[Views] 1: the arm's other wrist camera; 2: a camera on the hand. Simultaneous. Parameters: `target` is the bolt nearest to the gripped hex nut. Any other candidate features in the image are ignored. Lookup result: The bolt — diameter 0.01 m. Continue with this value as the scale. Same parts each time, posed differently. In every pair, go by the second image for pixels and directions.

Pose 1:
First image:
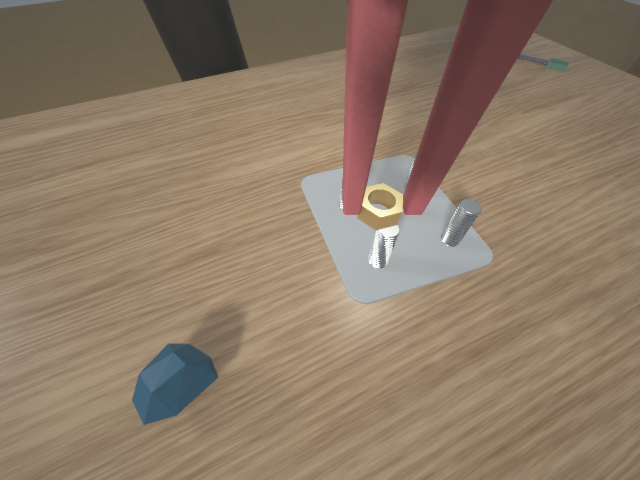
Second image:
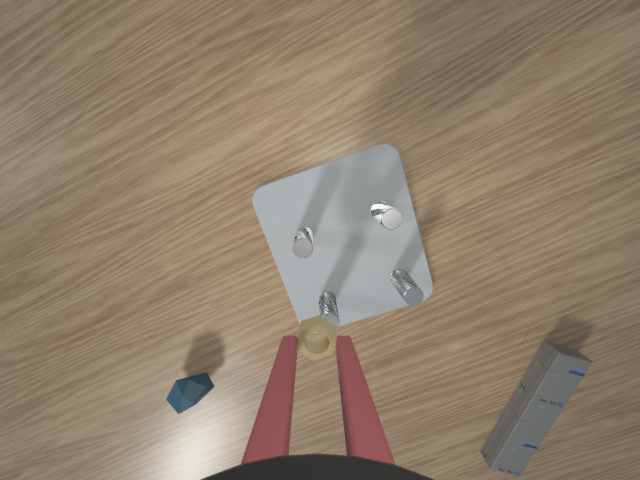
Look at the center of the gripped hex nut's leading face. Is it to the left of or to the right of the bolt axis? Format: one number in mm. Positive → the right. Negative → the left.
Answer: -6.6
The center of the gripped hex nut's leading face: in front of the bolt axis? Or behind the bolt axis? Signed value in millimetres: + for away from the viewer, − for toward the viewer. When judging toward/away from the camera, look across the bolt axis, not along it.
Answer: -0.6
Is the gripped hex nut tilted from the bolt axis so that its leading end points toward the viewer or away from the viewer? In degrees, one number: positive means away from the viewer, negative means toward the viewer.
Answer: -1
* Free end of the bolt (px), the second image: (329, 322)
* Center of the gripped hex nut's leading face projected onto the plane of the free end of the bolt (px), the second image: (316, 321)
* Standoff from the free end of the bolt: 9.4 mm

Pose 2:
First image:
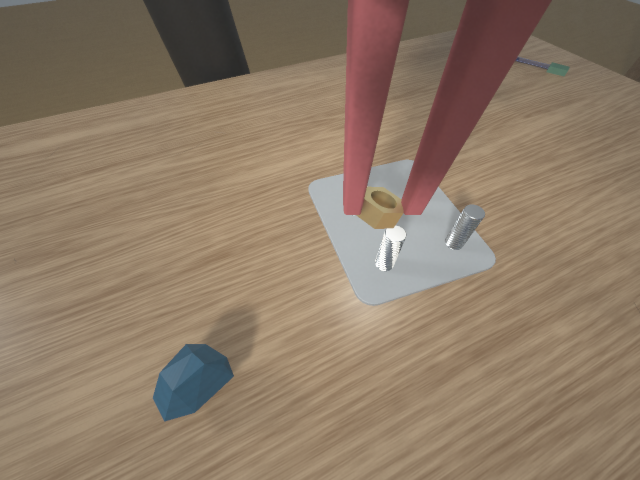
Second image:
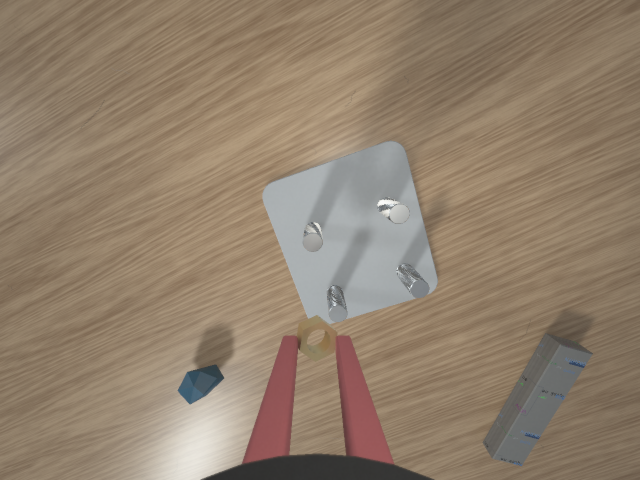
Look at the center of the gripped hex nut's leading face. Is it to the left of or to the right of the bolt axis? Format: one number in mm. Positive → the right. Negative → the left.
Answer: -12.6
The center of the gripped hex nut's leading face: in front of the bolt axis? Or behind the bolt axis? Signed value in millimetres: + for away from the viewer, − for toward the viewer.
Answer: 1.3
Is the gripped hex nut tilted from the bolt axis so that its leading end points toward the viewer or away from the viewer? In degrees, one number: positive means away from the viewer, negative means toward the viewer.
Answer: 9
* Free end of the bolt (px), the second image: (338, 314)
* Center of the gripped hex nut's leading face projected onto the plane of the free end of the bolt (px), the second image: (313, 318)
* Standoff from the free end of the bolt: 14.6 mm

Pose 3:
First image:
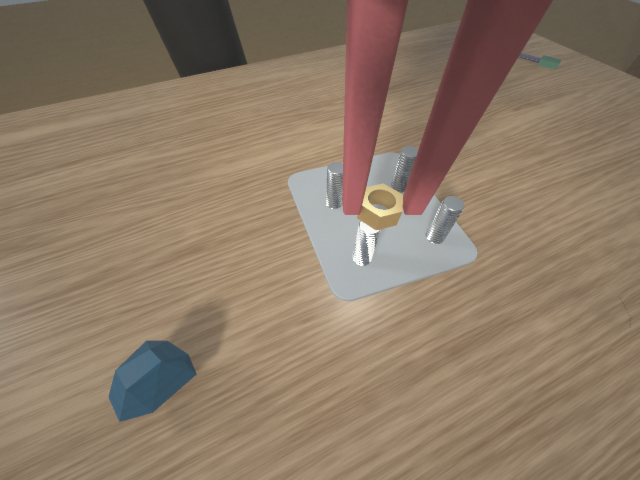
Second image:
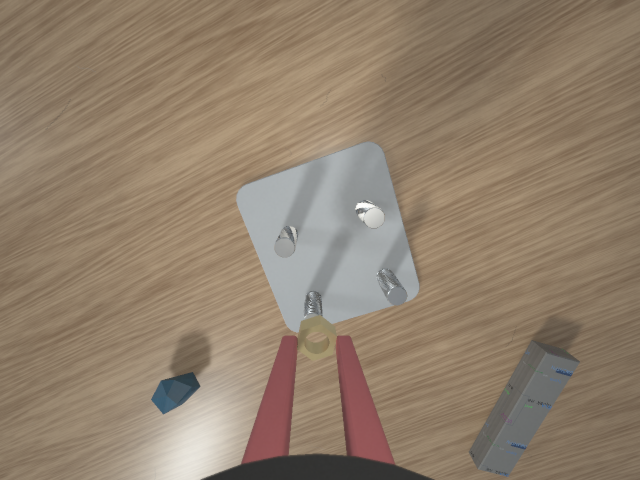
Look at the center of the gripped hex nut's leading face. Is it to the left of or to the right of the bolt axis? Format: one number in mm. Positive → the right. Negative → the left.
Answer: 1.5
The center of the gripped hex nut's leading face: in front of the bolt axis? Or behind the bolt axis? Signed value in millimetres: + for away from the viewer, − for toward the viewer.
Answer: 0.5
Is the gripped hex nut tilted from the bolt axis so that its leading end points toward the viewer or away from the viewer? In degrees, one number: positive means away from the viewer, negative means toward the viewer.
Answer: 0
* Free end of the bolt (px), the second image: (312, 322)
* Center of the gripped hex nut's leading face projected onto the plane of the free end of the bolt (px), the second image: (316, 323)
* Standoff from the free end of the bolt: 8.1 mm
